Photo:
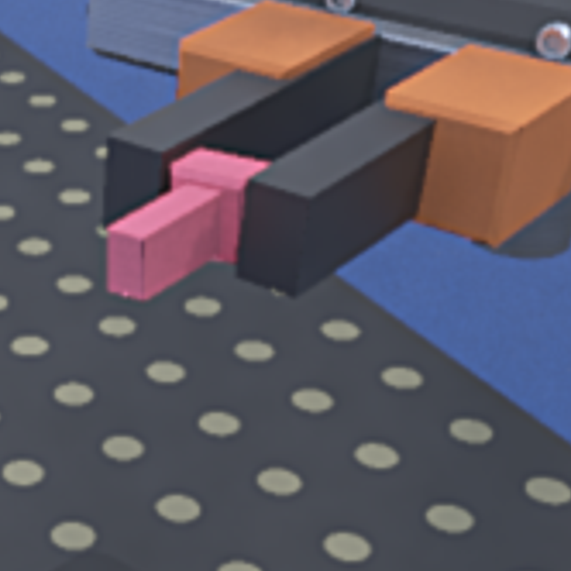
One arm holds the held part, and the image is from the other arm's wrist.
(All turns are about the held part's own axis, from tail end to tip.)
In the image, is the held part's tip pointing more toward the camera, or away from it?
toward

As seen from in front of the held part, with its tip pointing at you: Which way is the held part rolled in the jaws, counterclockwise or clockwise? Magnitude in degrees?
counterclockwise, 5.0°

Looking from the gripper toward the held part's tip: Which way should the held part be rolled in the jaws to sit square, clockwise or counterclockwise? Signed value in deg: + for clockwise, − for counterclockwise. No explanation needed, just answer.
-5.0
